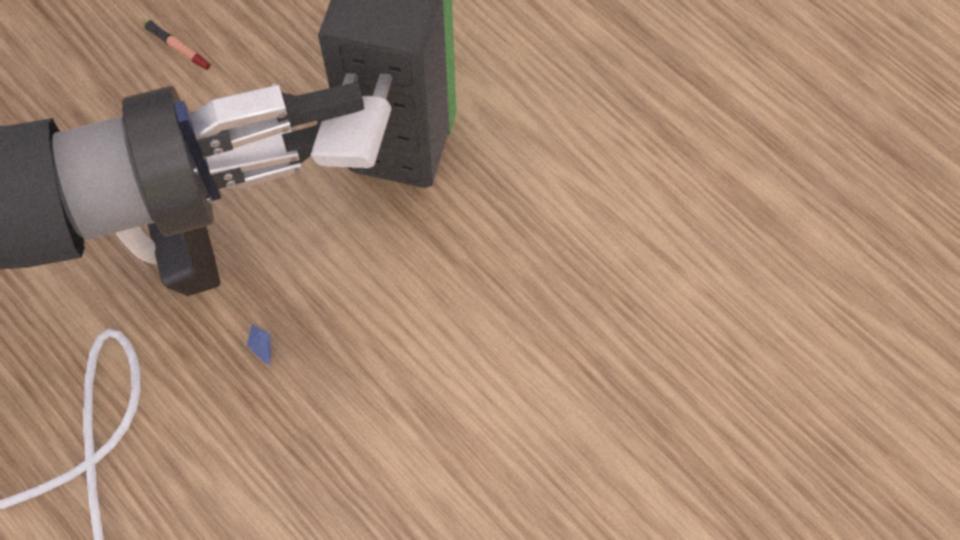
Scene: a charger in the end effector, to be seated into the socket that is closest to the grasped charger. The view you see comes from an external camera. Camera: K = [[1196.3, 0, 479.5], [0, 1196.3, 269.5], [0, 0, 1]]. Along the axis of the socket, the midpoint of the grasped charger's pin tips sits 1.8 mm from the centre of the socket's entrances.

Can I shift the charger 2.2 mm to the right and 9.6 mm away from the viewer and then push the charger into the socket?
No. That move goes the wrong way. Twist the charger 18° clockwise, as seen from its rear end. Move the charger 2.2 mm to the right and 9.6 mm toward the viewer. Then slide it straight in.

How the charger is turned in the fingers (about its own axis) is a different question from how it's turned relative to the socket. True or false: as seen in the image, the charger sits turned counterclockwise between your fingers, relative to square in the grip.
True
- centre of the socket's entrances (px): (376,65)
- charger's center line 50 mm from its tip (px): (346,147)
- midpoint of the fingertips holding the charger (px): (363,110)
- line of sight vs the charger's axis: 59°
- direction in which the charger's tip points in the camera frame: [0.22, -0.89, 0.41]
